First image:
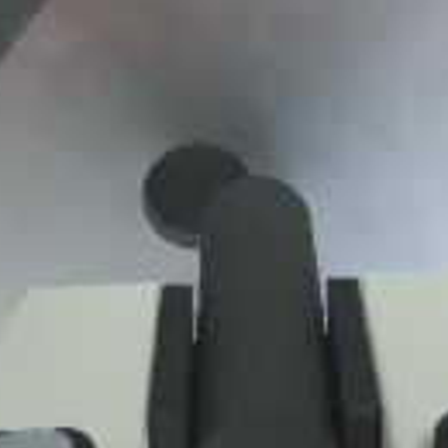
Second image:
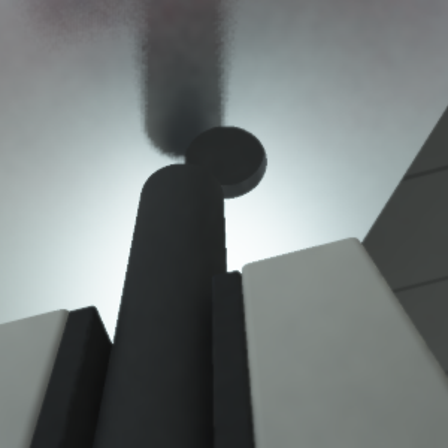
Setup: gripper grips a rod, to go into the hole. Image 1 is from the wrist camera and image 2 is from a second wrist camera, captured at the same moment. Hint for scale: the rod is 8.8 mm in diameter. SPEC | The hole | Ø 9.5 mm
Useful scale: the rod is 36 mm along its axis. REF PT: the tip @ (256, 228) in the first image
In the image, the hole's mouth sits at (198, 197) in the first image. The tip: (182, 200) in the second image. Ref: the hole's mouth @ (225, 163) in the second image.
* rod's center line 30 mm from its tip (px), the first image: (265, 432)
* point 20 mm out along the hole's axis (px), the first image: (191, 305)
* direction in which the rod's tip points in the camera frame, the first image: [-0.03, -0.20, 0.98]
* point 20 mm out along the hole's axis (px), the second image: (232, 277)
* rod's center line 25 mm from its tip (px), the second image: (168, 398)
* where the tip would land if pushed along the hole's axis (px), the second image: (184, 171)
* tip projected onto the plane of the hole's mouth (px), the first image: (255, 198)

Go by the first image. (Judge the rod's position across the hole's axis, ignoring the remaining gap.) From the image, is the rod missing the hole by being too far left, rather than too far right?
No

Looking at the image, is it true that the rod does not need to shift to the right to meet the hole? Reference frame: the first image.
Yes

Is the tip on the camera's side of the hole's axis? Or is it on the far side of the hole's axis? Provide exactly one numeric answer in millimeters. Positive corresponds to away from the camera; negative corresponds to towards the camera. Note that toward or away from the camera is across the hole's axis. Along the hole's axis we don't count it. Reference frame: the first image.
0.1

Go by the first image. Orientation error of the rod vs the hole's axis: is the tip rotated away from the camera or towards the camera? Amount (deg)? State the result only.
0°

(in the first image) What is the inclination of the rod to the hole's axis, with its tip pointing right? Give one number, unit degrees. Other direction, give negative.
0

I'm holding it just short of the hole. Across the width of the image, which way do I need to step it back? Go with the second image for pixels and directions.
To the right.
